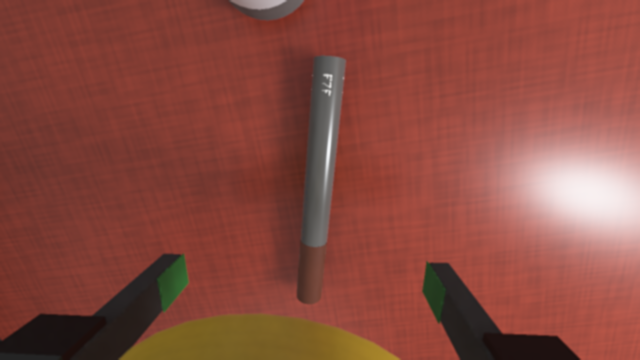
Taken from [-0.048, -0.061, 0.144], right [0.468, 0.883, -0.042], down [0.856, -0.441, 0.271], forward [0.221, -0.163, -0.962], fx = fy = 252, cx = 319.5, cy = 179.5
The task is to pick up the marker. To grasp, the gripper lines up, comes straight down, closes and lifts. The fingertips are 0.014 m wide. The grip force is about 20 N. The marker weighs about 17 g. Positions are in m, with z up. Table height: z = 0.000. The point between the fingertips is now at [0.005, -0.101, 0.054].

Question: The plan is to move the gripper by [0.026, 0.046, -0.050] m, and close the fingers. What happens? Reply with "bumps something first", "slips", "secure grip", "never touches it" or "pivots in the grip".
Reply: bumps something first
